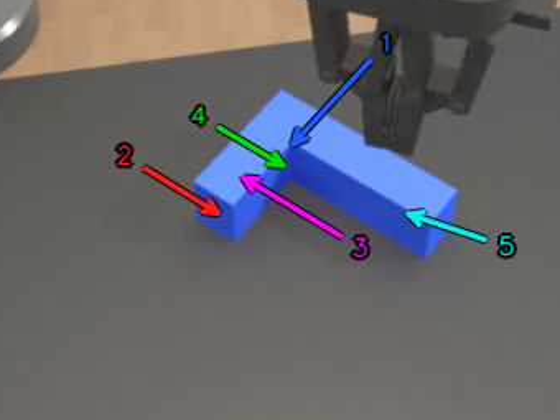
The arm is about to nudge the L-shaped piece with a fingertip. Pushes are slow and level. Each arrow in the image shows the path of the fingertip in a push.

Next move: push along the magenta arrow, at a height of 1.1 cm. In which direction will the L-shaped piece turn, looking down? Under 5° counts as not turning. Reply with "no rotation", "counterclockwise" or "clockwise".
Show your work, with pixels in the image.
The push goes from (340, 236) to (244, 178).
In the image, it goes mostly left.
The center of mass is at (318, 175).
The push's line passes below the center of mass.
Pushing left, below the center of mass, turns it clockwise.
Answer: clockwise
